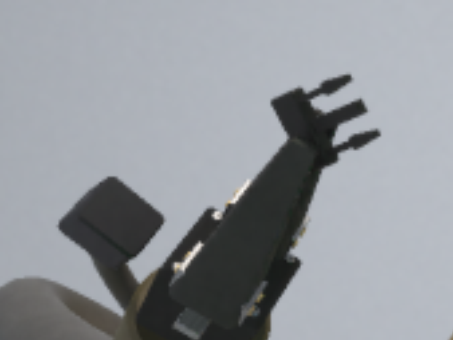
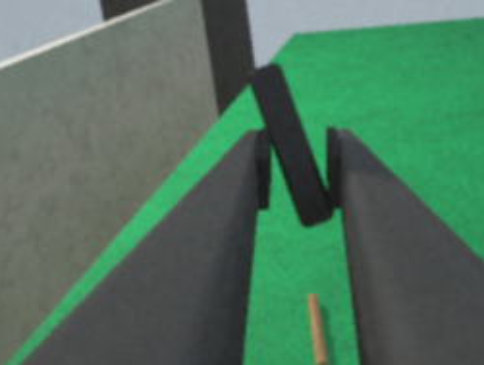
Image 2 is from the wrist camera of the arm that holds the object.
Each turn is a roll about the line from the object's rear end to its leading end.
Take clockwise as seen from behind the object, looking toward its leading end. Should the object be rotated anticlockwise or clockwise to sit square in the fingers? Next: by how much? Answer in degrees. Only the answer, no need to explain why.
Clockwise, 20 deg

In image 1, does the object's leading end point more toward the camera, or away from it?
Toward

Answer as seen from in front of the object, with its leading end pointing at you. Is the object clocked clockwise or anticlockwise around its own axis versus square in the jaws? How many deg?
Clockwise, 20 deg

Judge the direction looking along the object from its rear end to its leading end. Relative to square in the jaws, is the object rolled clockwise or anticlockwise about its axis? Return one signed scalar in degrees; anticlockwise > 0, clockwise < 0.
20
